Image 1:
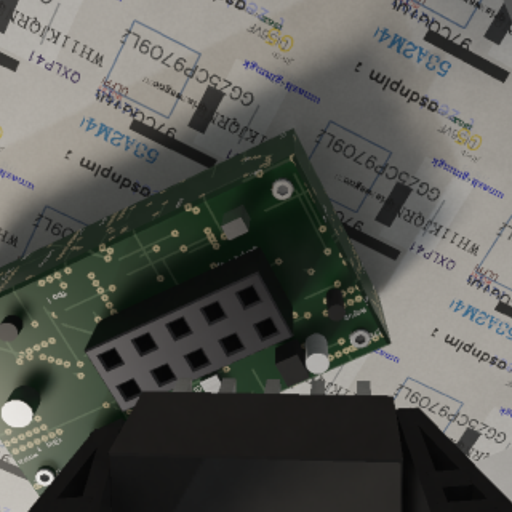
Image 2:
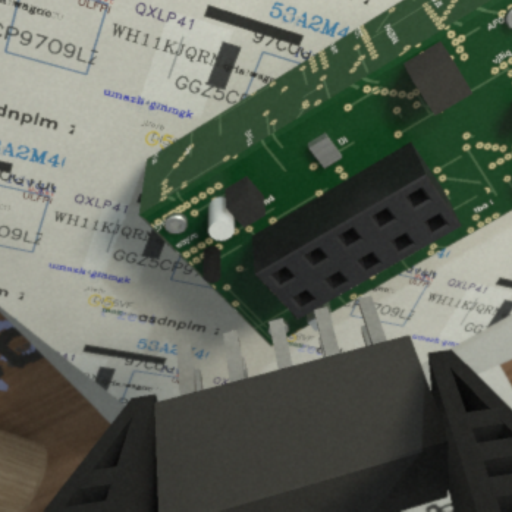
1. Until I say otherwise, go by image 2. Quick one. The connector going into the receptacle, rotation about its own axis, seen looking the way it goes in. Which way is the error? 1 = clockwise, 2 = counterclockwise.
1
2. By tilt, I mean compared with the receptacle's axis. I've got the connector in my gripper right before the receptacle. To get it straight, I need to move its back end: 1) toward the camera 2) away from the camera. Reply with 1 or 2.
1
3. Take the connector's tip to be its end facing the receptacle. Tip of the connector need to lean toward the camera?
No
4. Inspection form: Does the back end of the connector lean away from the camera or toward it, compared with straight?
The back end leans 8° away from the camera.
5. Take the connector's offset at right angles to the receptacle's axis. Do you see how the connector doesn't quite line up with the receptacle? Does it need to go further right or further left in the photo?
It needs to go further right.
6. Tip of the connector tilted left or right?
Left
